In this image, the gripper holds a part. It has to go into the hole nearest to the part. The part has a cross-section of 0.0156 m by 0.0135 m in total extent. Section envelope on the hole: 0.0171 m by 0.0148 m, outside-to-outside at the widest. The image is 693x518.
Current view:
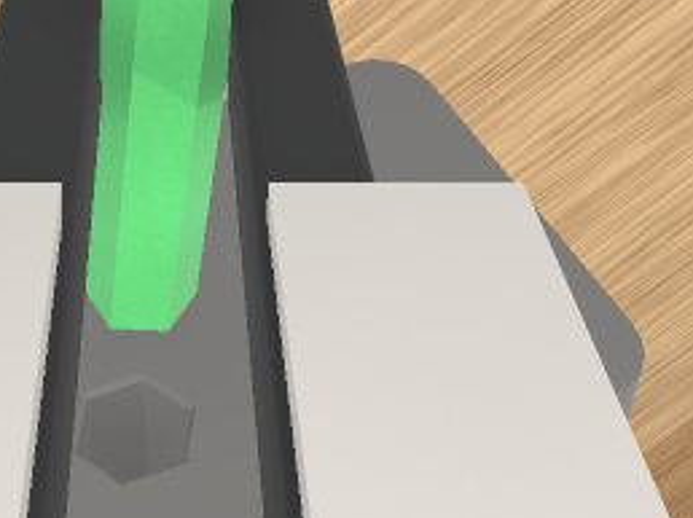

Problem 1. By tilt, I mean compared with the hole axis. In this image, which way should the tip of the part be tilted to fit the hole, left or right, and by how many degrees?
Right, 5.8 degrees
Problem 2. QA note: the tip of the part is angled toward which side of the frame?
Left
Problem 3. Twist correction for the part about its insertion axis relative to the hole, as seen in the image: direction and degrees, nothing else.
counterclockwise 21.6°
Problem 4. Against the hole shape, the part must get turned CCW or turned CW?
CCW
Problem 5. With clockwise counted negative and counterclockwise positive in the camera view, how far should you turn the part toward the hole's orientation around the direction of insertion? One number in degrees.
+21.6°
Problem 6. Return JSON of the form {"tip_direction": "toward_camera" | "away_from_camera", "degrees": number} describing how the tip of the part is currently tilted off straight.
{"tip_direction": "away_from_camera", "degrees": 2.1}
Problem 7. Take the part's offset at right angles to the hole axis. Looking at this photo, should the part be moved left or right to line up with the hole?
It should be moved left.
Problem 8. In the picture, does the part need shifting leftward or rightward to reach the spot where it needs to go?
It needs shifting leftward.
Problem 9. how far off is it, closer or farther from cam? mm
farther, 8.3 mm
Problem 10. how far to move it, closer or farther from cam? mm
closer, 8.3 mm
